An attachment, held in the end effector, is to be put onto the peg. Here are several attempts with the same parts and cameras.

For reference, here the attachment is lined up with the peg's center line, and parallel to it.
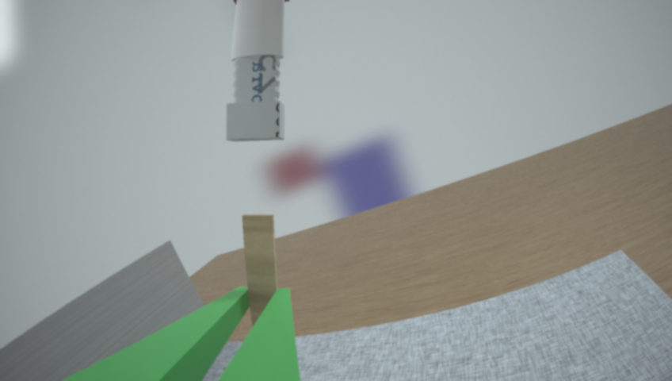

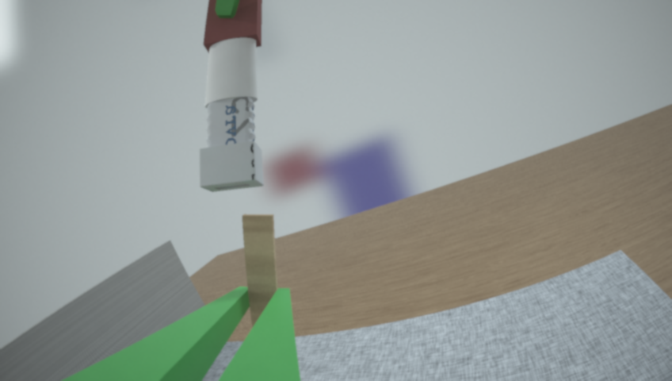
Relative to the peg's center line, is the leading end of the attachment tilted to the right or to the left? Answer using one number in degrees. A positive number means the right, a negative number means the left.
1

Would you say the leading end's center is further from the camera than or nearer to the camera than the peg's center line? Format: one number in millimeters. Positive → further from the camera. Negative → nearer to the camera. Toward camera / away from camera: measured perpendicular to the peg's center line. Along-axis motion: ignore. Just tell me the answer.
-7.3

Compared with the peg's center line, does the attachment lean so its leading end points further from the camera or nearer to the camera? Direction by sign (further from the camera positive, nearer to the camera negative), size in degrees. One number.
-15
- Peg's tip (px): [257, 214]
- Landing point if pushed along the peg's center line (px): [234, 220]

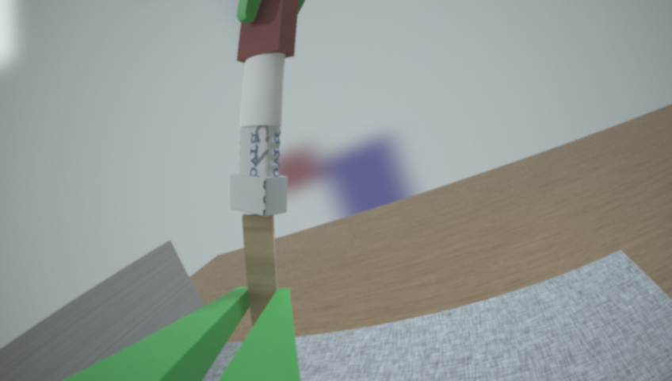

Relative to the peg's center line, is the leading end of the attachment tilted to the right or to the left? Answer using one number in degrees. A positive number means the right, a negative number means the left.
-3

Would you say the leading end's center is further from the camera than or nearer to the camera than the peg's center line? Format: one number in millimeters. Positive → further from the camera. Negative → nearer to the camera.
0.2

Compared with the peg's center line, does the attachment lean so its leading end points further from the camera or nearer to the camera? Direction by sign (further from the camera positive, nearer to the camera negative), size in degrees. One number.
1
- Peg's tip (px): [257, 214]
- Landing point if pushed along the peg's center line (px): [257, 214]

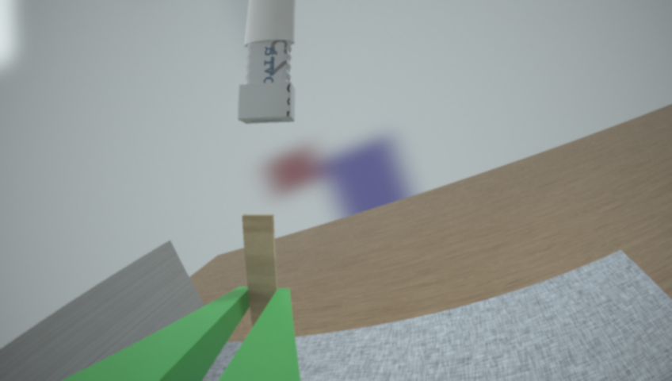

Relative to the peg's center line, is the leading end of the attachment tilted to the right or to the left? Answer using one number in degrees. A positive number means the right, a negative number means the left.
-1

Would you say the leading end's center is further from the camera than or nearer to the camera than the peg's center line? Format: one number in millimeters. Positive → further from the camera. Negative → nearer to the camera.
2.2

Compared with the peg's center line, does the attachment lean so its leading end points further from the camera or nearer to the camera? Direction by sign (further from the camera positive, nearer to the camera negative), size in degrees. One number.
-2
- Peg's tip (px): [257, 214]
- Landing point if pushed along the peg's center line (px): [268, 213]

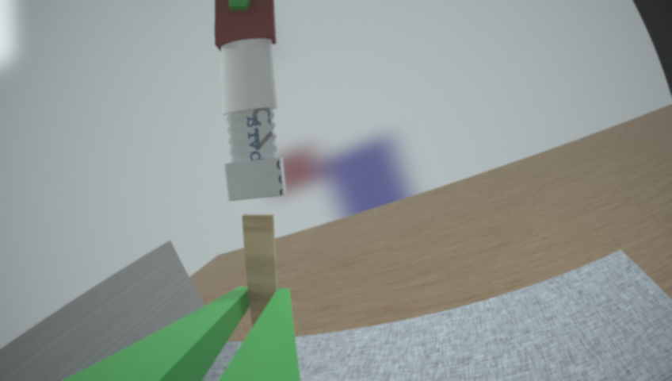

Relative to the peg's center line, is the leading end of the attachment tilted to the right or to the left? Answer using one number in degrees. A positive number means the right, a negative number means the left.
5

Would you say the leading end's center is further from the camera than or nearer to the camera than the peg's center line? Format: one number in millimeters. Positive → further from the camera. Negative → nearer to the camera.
-2.2
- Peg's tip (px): [257, 214]
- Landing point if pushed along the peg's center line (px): [259, 216]

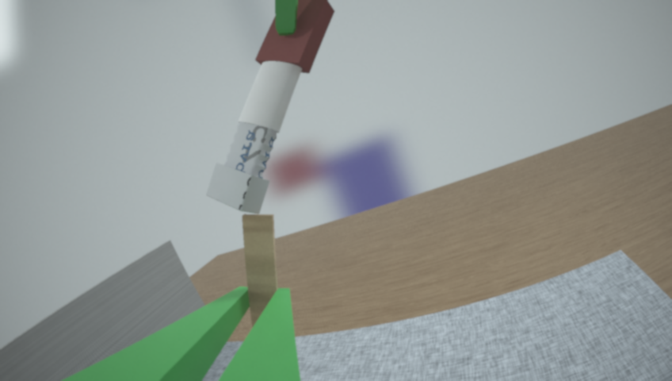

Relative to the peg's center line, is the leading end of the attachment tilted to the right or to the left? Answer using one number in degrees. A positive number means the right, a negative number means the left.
-20

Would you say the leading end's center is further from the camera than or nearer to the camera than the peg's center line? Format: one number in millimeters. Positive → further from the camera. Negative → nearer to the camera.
3.2

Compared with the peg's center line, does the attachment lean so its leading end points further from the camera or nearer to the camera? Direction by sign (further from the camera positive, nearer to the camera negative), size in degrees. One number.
-2
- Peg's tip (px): [257, 214]
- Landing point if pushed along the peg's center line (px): [232, 214]

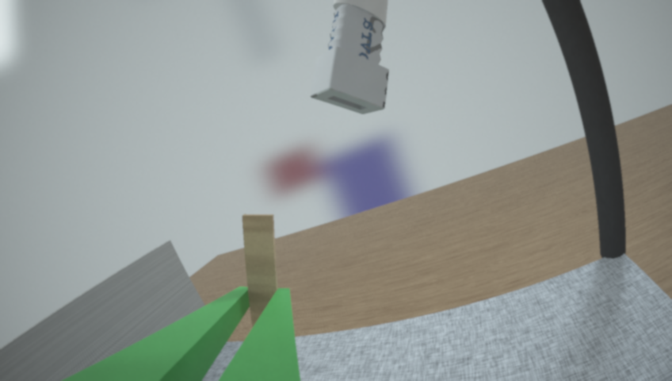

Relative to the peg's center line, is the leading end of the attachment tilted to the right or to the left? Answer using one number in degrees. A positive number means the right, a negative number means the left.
-10

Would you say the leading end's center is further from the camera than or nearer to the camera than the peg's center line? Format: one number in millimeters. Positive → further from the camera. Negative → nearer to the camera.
-20.9

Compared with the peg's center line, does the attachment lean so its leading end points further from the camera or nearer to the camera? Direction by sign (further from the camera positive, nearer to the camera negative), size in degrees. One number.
-7
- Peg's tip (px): [257, 214]
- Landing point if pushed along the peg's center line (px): [348, 227]

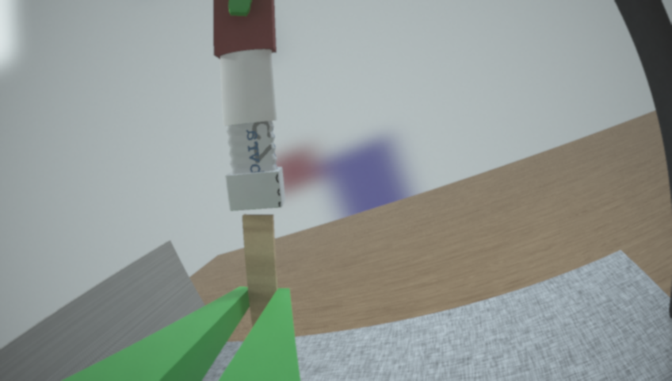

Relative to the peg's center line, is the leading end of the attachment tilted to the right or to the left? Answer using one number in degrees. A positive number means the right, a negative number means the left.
5

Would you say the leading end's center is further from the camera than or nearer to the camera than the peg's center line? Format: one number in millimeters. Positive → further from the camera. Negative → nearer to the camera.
2.1

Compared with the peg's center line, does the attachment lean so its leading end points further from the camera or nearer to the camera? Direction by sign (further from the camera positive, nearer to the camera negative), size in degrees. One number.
5
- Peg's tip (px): [257, 214]
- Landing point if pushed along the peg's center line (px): [258, 213]
